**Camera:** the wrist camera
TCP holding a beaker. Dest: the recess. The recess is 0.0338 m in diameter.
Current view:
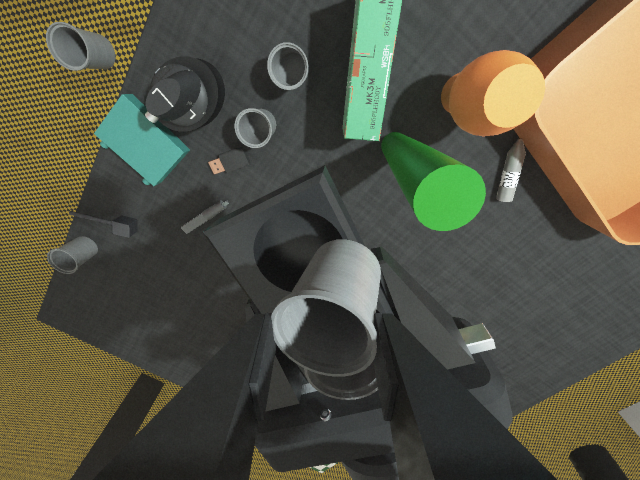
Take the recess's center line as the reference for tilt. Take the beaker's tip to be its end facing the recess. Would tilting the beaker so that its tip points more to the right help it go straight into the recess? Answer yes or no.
no
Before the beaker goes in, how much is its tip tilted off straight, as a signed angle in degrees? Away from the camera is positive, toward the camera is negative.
-7°
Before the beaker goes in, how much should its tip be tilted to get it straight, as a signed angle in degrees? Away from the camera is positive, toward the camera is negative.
+7°
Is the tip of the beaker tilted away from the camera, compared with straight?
No
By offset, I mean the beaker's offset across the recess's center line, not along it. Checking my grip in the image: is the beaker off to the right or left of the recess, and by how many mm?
Right, 17.2 mm
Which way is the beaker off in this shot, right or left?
It's off to the right.
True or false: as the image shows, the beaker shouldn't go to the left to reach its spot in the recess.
False
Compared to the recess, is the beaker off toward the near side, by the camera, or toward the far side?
Toward the far side, 1.8 mm.
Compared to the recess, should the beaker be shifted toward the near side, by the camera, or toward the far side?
Toward the near side, 1.8 mm.
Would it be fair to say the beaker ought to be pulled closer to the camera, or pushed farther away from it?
pulled
